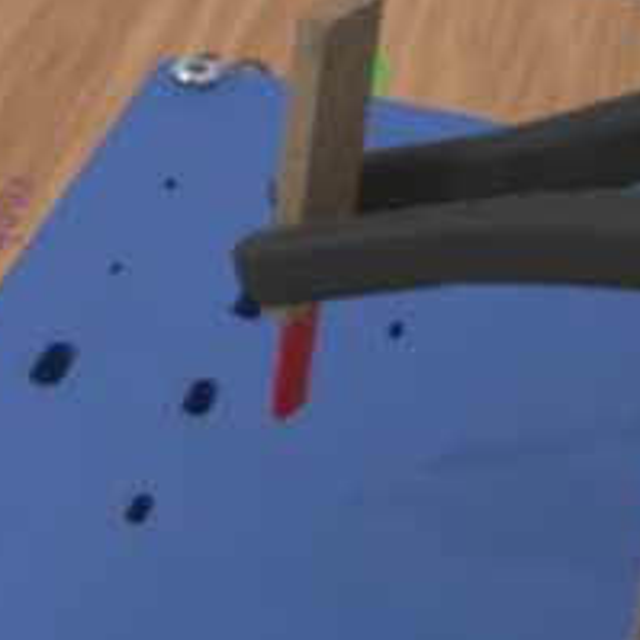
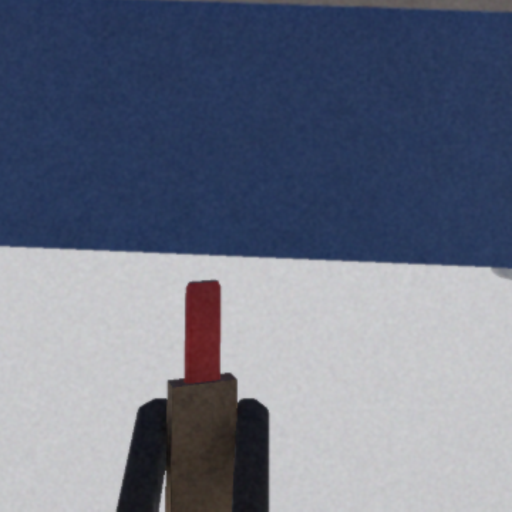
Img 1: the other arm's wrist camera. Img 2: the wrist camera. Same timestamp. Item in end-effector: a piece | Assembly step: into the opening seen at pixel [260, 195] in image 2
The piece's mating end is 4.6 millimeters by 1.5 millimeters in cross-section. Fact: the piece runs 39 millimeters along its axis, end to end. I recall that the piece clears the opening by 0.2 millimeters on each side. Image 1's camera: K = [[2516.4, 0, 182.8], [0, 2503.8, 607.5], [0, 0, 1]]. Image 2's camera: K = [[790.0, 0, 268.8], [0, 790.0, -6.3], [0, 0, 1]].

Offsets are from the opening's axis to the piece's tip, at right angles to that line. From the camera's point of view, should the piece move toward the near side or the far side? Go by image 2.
Toward the far side.

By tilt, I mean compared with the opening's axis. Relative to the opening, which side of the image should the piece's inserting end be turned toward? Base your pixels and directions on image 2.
Right

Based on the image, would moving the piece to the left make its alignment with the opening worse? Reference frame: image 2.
Yes
